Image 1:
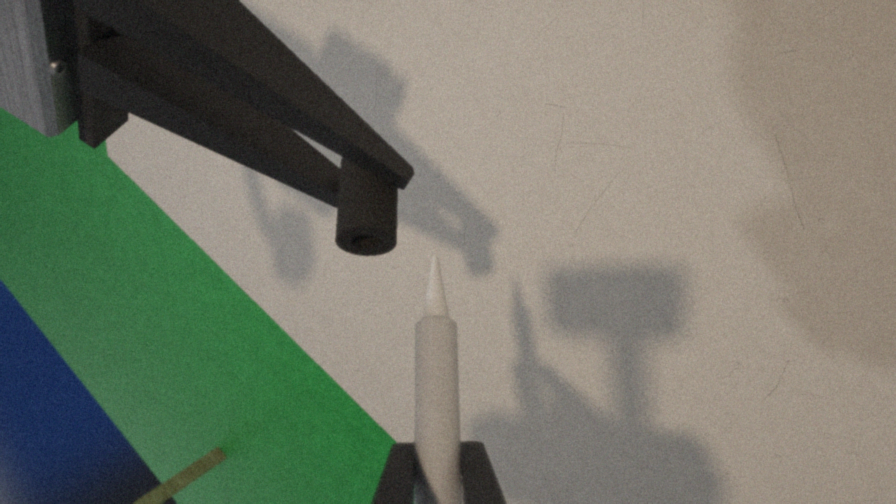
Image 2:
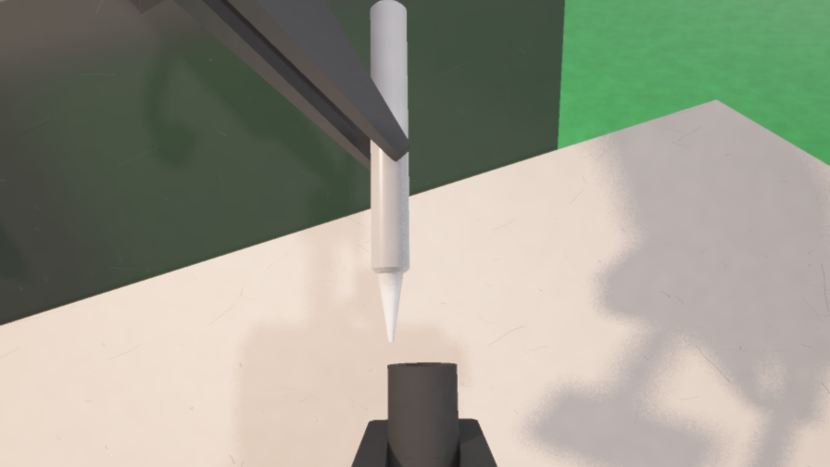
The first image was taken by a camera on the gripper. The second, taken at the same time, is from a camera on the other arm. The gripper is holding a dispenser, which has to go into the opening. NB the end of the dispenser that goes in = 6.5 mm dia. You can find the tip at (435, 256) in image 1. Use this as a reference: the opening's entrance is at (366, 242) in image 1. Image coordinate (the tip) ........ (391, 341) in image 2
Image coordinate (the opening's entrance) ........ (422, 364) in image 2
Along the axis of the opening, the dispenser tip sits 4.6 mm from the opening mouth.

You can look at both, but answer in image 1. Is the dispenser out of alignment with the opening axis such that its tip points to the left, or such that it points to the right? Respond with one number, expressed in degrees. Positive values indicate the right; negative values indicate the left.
0
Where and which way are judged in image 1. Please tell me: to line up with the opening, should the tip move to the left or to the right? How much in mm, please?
left, 17 mm
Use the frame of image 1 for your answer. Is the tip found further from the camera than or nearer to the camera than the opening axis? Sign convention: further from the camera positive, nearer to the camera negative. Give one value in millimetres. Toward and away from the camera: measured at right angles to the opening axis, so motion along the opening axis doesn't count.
-2
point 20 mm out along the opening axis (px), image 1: (362, 316)
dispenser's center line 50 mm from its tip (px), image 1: (438, 468)
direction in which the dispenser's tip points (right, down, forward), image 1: [-0.02, -0.88, 0.47]
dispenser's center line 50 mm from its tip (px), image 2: (389, 146)
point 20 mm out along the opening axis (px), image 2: (420, 273)
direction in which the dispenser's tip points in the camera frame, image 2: [0.02, 0.99, -0.15]
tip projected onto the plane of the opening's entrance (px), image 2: (391, 360)
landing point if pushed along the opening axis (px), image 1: (435, 239)
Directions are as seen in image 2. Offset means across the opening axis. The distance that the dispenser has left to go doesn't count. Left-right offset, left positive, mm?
7 mm
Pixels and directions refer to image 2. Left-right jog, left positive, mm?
-7 mm
